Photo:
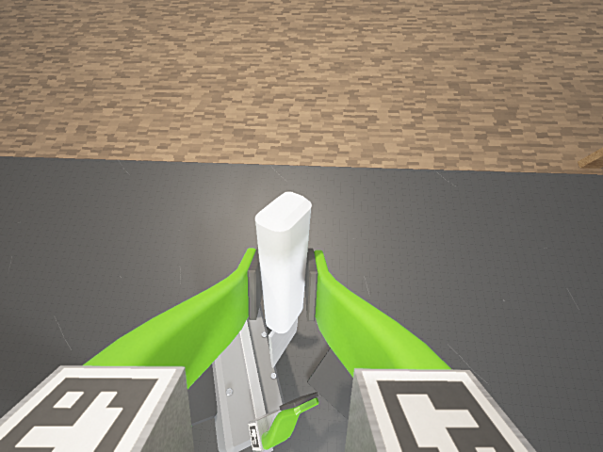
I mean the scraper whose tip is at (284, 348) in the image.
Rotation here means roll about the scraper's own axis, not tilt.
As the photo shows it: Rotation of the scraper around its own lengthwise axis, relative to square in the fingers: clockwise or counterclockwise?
Clockwise
